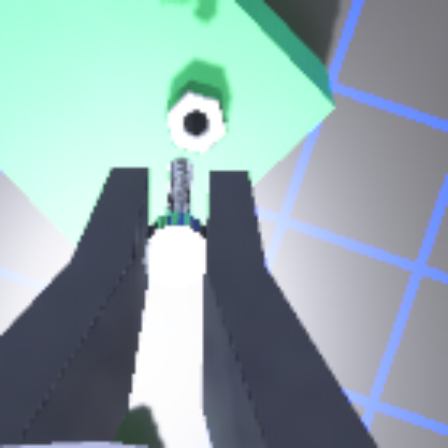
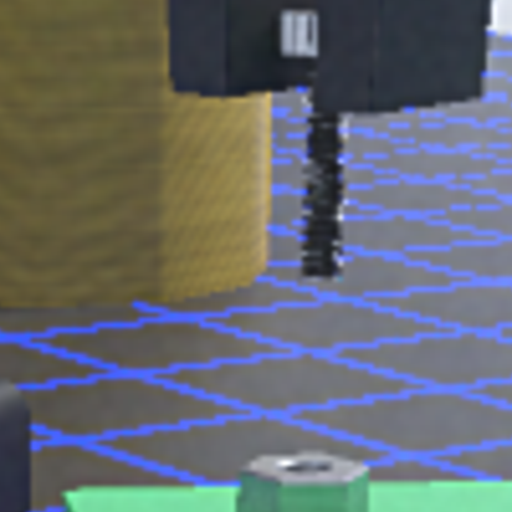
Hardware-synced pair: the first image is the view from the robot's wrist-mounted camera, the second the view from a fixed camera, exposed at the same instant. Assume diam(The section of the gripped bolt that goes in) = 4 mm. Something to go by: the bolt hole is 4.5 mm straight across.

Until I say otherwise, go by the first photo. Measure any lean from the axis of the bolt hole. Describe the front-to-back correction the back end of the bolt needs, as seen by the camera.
Leaning toward the camera
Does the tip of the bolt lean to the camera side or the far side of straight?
It leans to the camera side, by 4°.
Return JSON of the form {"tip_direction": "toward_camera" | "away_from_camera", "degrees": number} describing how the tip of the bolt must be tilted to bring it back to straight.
{"tip_direction": "away_from_camera", "degrees": 4}
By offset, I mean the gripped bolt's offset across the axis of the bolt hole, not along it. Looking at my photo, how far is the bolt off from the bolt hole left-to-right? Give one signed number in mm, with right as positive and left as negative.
-2 mm
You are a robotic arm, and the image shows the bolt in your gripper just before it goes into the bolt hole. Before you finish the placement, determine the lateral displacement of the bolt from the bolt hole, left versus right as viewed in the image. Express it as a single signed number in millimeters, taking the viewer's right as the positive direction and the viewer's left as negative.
-2 mm
